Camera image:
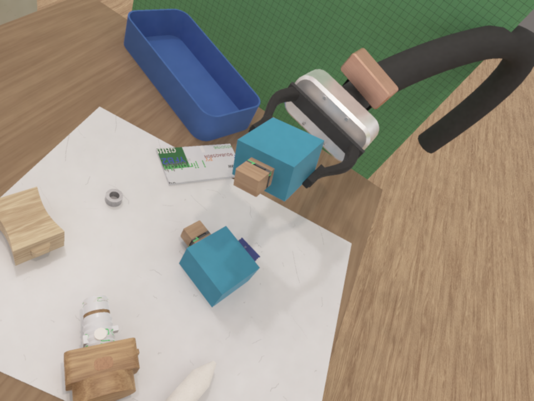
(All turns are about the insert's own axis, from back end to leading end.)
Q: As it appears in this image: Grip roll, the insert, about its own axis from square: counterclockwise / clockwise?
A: Counterclockwise
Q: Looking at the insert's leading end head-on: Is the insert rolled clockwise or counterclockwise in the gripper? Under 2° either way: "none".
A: Counterclockwise
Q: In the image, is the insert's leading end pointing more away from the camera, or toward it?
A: Toward
